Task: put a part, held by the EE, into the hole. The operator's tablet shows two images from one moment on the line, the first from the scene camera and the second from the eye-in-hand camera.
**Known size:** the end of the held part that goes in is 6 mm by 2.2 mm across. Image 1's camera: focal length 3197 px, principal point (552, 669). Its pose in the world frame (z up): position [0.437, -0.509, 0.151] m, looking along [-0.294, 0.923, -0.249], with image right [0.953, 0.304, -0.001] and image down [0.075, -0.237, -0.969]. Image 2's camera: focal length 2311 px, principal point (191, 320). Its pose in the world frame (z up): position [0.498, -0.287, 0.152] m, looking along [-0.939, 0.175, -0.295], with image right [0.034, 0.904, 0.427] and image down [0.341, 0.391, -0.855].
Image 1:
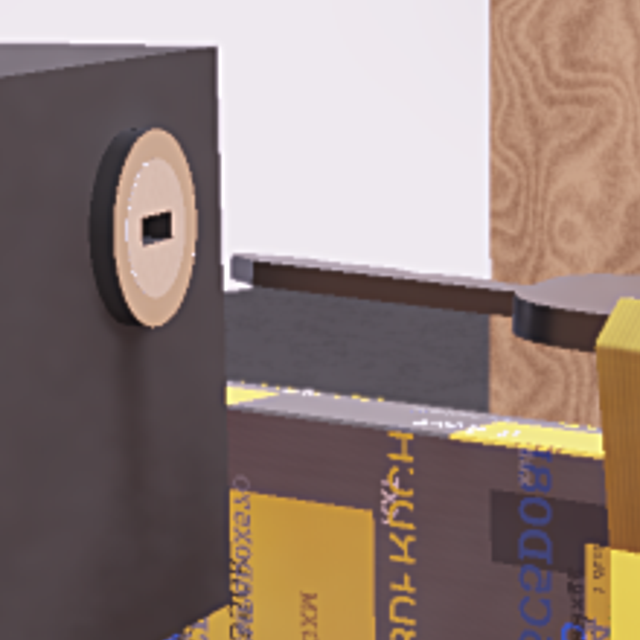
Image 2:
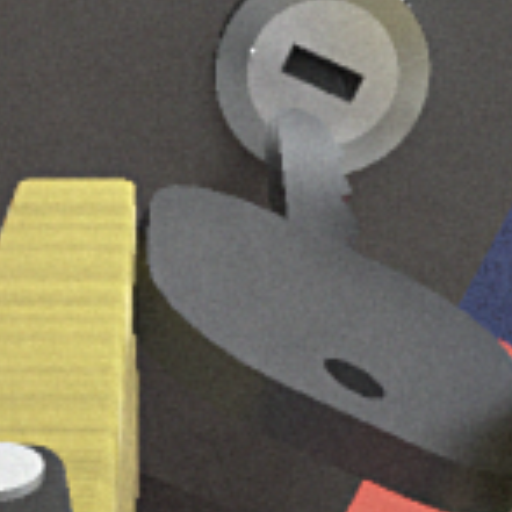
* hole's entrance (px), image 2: (322, 73)

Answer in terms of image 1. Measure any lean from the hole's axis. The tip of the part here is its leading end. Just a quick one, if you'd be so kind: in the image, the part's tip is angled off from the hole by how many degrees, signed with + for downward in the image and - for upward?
-4°

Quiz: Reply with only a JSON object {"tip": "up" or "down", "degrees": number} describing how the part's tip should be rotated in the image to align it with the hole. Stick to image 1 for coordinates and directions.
{"tip": "down", "degrees": 4}

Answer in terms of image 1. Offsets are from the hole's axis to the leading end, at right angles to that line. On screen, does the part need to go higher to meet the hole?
Yes
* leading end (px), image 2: (303, 125)
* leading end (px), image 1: (234, 265)

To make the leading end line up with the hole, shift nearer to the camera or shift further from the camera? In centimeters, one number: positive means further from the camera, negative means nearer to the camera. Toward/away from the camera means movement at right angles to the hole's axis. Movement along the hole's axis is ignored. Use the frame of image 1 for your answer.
0.06

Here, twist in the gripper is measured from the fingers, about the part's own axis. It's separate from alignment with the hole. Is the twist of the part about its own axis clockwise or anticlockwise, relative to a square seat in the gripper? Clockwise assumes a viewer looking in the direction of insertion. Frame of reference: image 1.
clockwise
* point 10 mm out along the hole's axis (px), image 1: (262, 232)
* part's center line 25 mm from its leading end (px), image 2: (320, 247)
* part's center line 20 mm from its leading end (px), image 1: (452, 292)
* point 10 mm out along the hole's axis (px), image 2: (334, 105)
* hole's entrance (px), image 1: (156, 228)
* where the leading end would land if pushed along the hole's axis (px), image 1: (152, 262)
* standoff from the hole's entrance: 0.77 cm
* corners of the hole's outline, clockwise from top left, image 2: (293, 42), (365, 75), (351, 103), (279, 71)
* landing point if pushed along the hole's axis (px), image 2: (295, 100)

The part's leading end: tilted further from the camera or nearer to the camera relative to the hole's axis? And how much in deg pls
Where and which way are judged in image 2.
3 degrees nearer

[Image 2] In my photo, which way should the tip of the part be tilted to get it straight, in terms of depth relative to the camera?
Away from the camera

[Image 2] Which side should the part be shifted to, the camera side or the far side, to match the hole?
The camera side, 1.4 mm.
